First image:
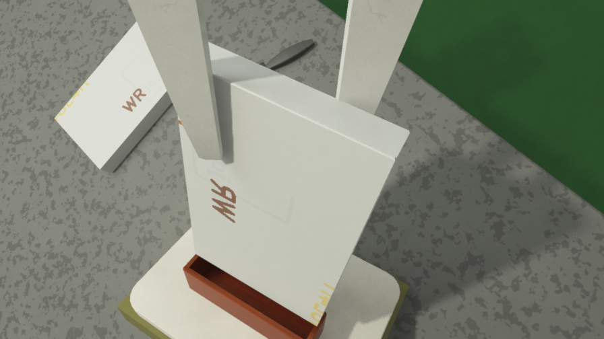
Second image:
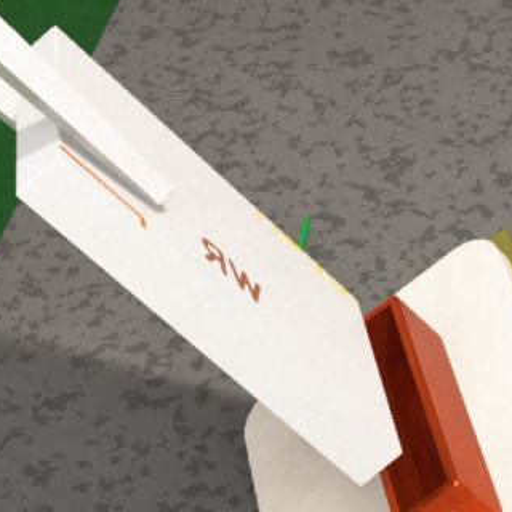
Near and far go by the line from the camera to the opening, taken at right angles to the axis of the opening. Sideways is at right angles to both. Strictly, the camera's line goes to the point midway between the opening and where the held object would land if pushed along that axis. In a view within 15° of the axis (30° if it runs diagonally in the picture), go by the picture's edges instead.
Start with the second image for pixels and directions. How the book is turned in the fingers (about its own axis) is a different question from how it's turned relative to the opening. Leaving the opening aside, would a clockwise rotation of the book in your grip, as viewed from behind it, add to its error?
Yes

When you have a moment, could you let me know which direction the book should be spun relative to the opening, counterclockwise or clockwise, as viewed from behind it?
Clockwise

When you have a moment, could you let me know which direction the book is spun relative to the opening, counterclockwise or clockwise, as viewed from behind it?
Counterclockwise

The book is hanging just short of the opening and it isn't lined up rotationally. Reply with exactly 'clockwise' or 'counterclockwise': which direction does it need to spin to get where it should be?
clockwise

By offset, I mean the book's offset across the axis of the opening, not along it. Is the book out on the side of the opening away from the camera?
Yes

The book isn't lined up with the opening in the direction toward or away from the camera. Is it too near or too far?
Too far

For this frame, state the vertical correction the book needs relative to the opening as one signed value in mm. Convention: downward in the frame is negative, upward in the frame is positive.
+3 mm

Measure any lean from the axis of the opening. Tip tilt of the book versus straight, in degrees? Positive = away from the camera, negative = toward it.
-5.6°

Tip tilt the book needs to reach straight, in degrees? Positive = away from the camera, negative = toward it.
+5.6°
